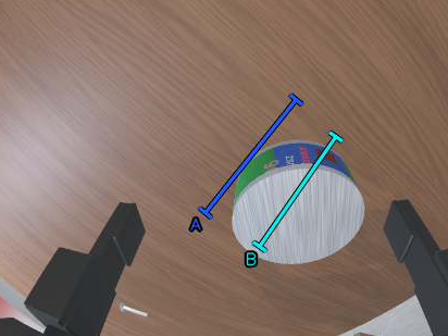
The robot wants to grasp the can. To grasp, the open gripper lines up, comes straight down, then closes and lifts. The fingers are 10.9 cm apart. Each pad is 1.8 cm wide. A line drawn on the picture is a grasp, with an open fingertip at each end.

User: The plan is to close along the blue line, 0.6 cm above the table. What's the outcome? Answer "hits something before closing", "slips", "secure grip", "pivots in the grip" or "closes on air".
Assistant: slips
